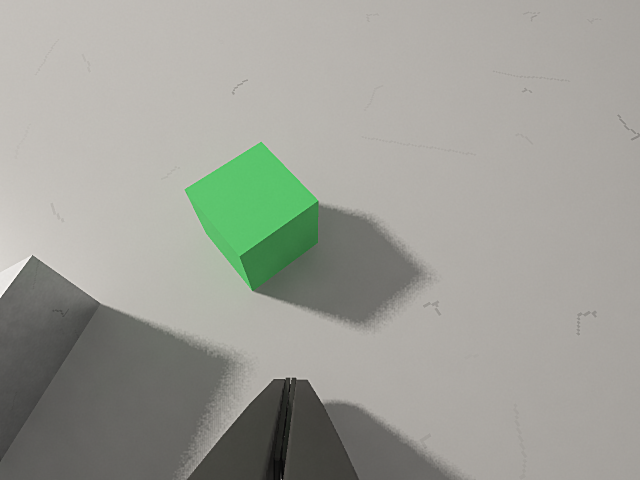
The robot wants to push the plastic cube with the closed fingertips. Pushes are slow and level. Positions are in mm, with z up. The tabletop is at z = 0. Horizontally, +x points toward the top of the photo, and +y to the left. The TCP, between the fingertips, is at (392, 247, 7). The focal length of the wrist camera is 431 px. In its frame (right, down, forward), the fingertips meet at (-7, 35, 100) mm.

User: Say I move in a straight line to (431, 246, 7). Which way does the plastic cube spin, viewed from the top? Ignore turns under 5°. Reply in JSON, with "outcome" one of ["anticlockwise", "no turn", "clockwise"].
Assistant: {"outcome": "anticlockwise"}
